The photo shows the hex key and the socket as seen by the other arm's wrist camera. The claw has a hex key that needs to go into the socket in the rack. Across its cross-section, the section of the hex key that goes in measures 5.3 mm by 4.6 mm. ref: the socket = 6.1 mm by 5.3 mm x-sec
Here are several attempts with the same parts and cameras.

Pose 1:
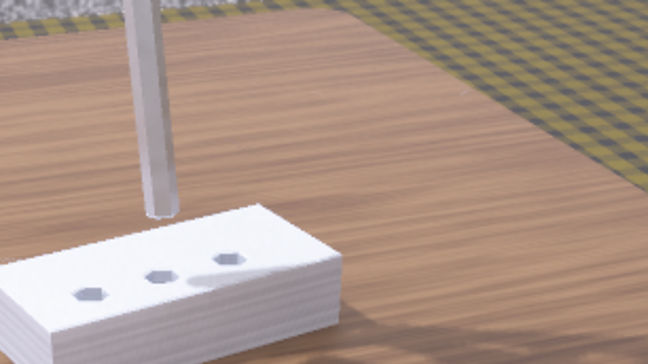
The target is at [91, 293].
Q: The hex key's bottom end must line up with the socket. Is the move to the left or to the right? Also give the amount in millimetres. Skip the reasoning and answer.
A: Left, 12 mm
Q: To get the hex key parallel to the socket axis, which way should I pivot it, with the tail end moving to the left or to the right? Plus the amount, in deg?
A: Right, 4°
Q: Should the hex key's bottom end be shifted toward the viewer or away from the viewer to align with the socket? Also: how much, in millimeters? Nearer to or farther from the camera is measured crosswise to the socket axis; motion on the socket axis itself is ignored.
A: Toward, 3 mm
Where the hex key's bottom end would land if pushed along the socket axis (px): [165, 281]
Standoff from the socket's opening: 11 mm

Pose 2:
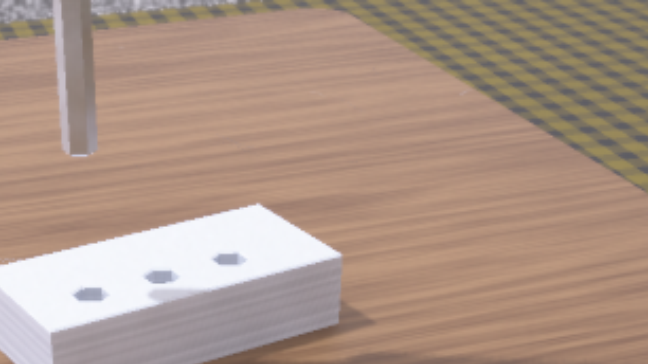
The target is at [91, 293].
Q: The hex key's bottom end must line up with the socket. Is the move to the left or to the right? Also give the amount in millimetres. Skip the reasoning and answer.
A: 0 mm
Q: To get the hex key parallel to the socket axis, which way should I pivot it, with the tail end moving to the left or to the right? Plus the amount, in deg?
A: Left, 1°
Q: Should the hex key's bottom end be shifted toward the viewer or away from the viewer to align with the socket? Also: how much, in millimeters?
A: 0 mm
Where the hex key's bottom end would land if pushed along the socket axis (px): [89, 293]
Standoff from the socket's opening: 23 mm
